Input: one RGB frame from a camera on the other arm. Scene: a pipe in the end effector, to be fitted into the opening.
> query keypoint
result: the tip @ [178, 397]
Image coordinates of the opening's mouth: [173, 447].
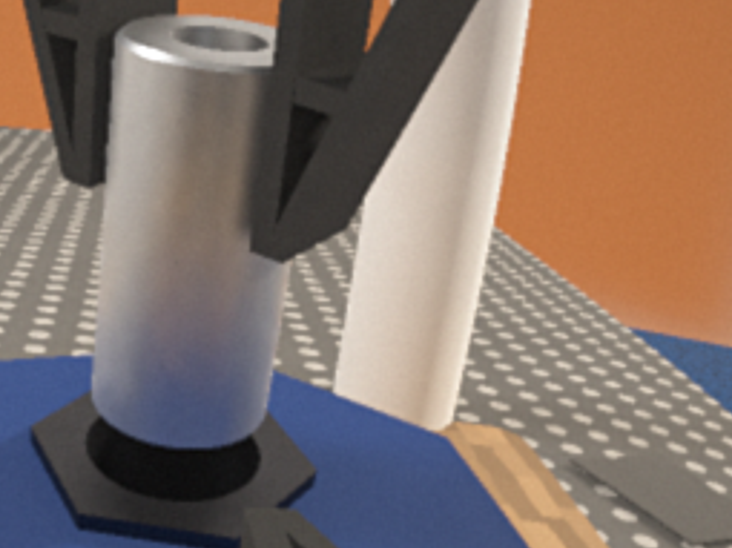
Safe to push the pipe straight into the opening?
Yes. It's lined up and straight, so guide it straight in.
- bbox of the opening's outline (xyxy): [85, 399, 260, 501]
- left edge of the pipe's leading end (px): [92, 386]
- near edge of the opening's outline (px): [166, 500]
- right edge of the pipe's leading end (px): [265, 408]
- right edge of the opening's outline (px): [260, 458]
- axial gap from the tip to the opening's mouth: 9.2 mm
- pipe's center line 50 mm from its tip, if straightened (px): [216, 68]
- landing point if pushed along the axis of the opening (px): [172, 447]
